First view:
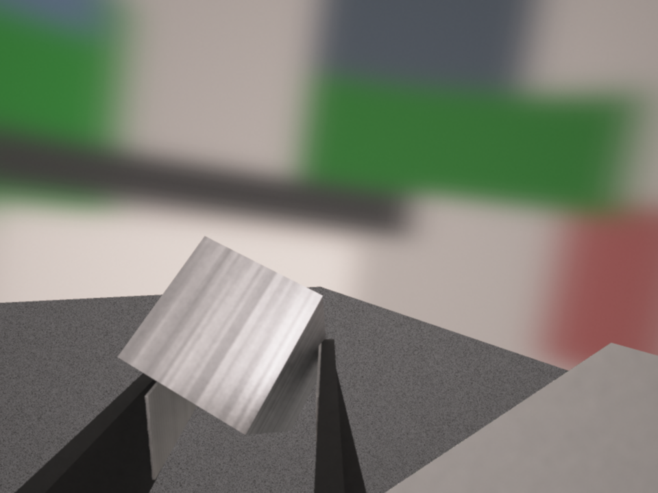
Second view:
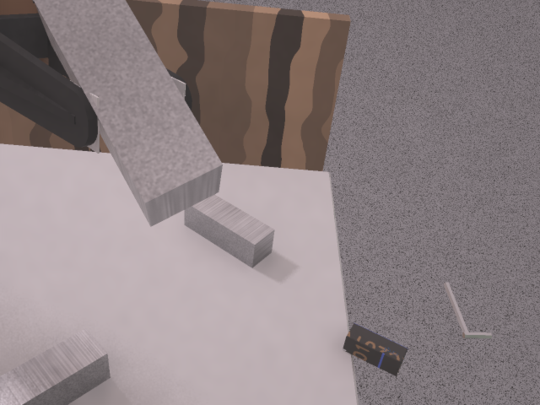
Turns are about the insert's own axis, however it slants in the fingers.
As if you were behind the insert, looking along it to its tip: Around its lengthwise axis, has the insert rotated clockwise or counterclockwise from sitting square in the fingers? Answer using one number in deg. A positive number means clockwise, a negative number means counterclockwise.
28
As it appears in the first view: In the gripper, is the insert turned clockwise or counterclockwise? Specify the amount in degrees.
28 degrees clockwise
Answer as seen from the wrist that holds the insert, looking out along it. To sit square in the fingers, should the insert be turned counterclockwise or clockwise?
counterclockwise
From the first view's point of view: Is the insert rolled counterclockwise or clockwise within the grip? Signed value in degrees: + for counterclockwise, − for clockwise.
-28
